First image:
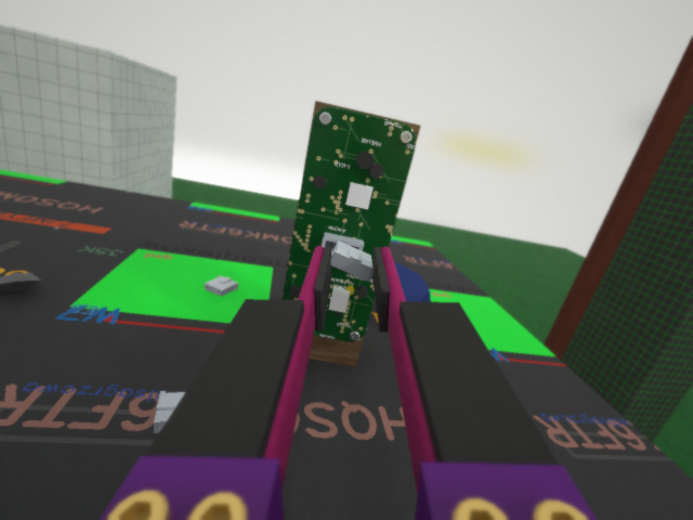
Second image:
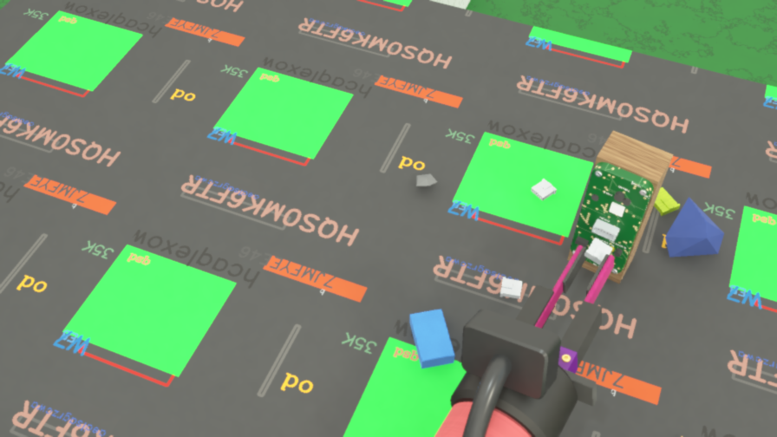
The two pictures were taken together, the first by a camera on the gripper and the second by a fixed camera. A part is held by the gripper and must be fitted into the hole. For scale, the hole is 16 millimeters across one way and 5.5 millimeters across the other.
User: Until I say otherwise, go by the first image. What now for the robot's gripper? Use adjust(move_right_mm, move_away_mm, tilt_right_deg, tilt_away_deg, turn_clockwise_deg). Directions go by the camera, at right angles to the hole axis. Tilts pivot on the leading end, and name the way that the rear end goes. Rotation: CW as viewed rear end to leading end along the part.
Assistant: adjust(-4.7, 3.2, 0, 0, -12)
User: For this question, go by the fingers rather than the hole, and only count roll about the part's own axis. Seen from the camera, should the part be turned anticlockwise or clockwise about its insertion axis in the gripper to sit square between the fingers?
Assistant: Anticlockwise
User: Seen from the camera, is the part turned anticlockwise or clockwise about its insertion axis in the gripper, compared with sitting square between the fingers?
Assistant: Clockwise
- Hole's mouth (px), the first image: [341, 249]
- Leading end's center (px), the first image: [352, 252]
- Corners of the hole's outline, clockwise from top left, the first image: [325, 240], [359, 247], [357, 258], [323, 251]
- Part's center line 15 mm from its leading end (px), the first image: [352, 265]
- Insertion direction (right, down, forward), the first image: [0.02, -0.34, 0.94]
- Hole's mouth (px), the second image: [603, 233]
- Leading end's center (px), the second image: [602, 244]
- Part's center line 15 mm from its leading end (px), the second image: [595, 257]
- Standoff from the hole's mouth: 13.6 mm
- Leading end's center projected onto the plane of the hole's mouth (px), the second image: [609, 232]
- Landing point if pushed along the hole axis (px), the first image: [352, 243]
